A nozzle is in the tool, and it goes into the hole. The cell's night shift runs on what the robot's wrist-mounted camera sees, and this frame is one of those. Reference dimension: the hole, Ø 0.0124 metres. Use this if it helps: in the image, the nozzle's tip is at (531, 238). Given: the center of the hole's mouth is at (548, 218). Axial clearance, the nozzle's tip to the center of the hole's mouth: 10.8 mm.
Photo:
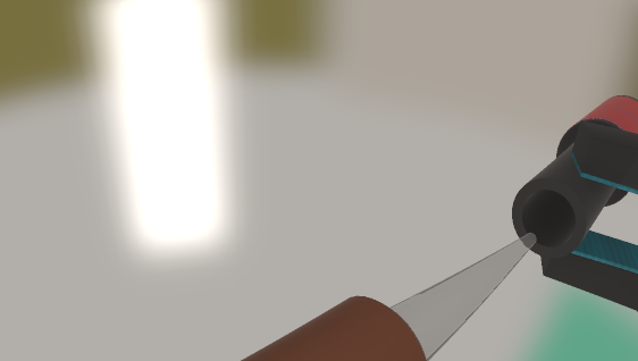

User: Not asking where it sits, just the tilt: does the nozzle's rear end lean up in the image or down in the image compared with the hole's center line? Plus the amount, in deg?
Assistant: Down, 6°
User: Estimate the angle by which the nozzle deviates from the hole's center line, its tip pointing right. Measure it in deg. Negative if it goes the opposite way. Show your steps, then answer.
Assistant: Tip at (531, 238)
30 mm back along its center line: (442, 309)
If it were straight, that would be at (465, 305)
The difference has a component of 21.8 px left
At about 6.17 px/mm, that's 21.8 / 6.17 = 3.5 mm
Its rear end leans asin(3.5 / 30) = 7° that way, so its tip points right
Final answer: 7
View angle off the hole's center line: 26°
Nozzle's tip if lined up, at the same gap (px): (532, 236)
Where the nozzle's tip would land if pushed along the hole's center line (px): (547, 220)
